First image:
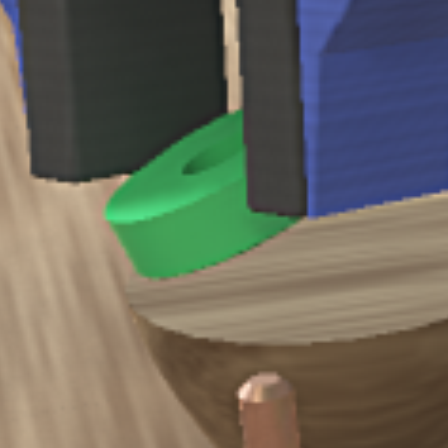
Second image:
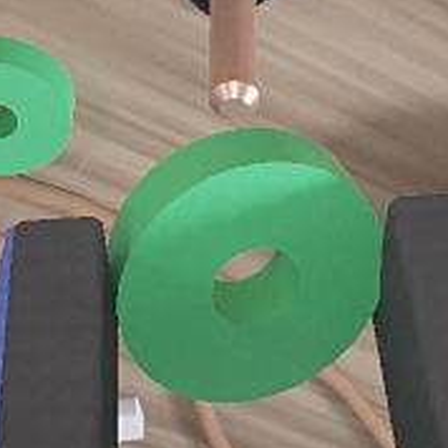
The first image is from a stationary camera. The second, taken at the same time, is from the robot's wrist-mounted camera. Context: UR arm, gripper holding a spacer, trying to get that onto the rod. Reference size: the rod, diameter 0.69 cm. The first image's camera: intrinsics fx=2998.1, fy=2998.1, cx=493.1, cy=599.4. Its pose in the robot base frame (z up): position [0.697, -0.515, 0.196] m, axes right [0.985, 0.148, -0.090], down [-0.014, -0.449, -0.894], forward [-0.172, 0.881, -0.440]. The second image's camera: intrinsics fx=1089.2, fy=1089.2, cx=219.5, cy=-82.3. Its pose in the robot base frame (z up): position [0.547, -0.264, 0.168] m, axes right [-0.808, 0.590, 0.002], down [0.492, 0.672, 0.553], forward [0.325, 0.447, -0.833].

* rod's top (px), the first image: (264, 379)
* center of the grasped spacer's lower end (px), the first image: (250, 210)
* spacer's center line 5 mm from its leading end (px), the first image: (230, 174)
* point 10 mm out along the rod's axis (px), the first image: (253, 303)
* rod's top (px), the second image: (234, 108)
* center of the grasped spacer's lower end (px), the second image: (236, 244)
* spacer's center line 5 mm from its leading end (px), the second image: (248, 270)
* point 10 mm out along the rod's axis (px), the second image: (235, 163)
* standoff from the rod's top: 21.6 mm
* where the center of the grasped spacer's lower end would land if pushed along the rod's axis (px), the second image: (234, 116)
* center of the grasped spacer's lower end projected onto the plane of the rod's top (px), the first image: (272, 376)

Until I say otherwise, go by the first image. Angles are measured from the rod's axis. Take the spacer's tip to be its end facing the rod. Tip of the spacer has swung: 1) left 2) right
2

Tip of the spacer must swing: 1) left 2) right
1

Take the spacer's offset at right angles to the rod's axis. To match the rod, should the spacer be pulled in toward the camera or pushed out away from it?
Pulled in

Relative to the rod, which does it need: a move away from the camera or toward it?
toward
